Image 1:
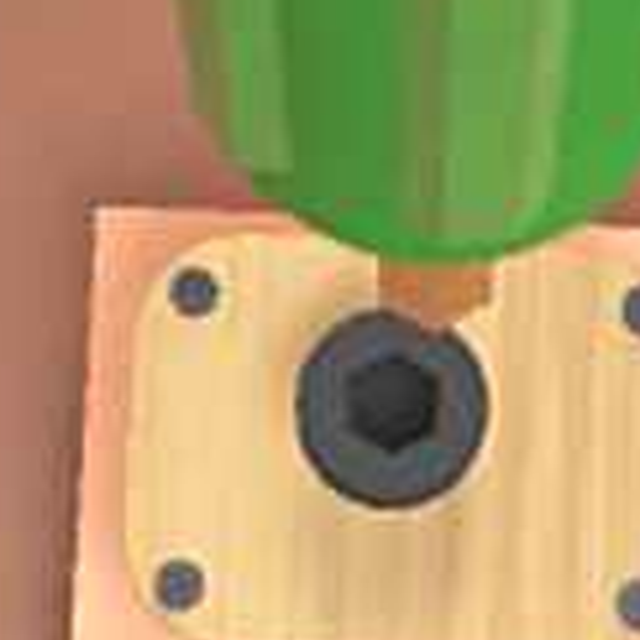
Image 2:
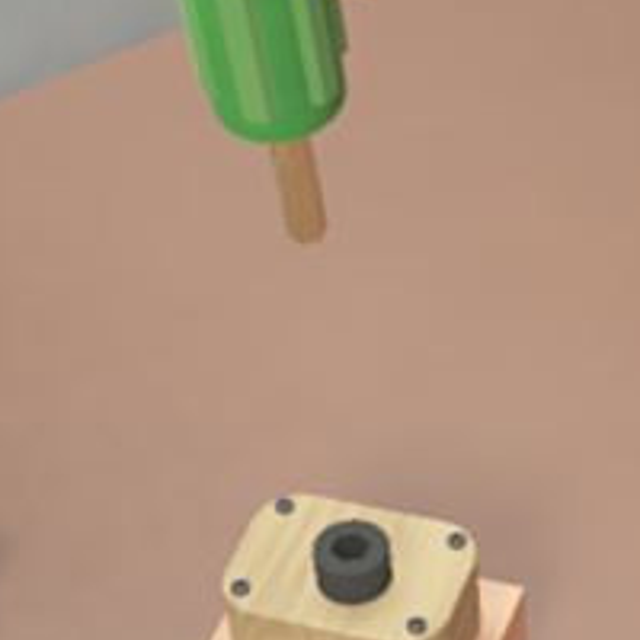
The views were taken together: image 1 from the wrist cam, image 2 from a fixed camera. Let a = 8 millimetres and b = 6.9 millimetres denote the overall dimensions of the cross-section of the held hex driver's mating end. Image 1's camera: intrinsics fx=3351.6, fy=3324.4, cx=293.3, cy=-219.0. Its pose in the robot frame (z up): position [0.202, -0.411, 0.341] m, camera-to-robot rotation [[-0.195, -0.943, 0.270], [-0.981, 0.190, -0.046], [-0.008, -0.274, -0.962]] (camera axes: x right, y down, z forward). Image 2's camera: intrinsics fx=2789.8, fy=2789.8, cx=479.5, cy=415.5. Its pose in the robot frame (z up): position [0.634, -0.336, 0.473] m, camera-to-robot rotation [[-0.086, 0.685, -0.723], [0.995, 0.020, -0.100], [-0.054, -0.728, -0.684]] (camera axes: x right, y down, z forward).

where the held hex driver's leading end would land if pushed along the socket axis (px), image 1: (402, 404)
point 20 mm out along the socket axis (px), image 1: (397, 380)
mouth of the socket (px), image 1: (392, 404)
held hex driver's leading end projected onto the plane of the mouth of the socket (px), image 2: (347, 545)

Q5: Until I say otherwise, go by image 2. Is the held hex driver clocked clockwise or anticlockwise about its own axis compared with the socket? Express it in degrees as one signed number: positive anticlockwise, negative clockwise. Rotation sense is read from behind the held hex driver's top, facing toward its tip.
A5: 2.1

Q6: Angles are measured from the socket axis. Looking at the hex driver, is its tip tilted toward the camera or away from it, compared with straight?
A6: away

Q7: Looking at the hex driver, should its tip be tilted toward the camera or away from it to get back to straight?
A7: toward
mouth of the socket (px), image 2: (350, 545)

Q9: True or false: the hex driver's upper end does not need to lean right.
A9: false

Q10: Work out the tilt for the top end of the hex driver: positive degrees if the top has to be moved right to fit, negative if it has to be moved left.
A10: +3.0°
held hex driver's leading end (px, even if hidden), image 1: (434, 272)
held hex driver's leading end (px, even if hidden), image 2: (307, 231)
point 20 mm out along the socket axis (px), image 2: (342, 478)
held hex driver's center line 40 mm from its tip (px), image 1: (440, 25)
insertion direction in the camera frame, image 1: [0.01, 0.27, 0.96]
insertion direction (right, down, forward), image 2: [0.05, 0.73, 0.68]
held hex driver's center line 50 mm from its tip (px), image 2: (270, 50)

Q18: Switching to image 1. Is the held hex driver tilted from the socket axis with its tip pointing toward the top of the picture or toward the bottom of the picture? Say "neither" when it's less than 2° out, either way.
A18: down

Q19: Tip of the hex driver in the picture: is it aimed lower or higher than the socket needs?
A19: lower
